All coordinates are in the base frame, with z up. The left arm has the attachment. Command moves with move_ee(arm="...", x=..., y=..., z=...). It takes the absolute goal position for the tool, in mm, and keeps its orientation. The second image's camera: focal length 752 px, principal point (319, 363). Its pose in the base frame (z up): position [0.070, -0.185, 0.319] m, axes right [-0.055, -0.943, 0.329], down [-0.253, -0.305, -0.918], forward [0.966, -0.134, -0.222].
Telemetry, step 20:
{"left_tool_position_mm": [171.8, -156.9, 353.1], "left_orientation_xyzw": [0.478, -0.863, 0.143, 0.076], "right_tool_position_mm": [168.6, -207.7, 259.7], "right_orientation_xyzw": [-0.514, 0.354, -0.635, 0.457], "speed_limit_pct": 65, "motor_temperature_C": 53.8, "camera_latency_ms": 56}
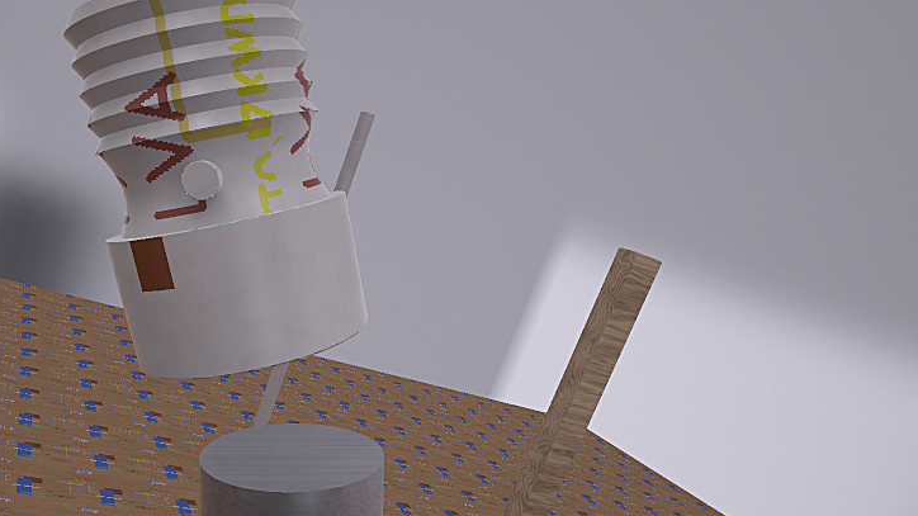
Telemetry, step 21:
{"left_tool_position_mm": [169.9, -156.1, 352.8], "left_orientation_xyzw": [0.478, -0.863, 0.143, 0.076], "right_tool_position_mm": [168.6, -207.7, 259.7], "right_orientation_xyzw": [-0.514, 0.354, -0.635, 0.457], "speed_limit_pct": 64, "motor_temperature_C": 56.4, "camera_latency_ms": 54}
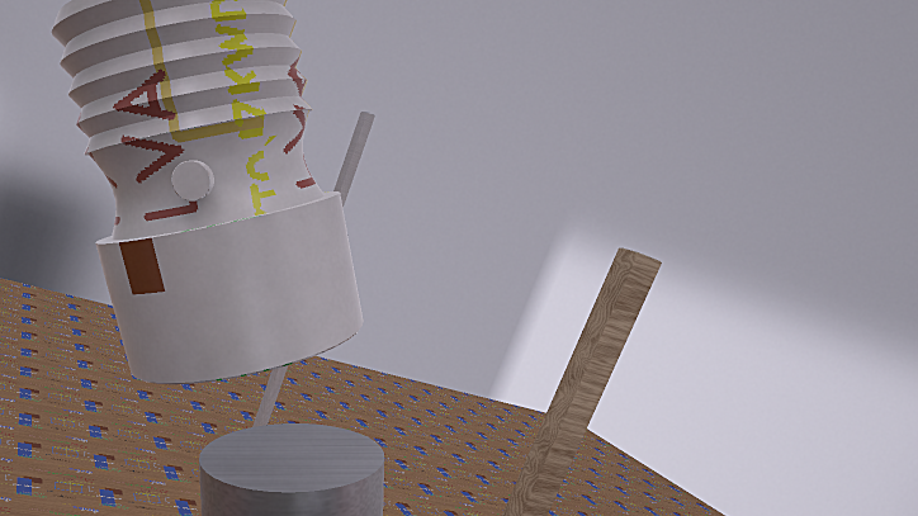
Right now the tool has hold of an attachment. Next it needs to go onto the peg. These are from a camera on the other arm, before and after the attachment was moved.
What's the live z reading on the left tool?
352.8
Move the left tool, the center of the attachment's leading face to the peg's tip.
move_ee(arm="left", x=166.4, y=-166.6, z=340.6)
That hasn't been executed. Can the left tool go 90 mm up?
move_ee(arm="left", x=169.9, y=-156.1, z=442.8)
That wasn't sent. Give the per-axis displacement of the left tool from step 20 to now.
[-1.9, 0.8, -0.3]
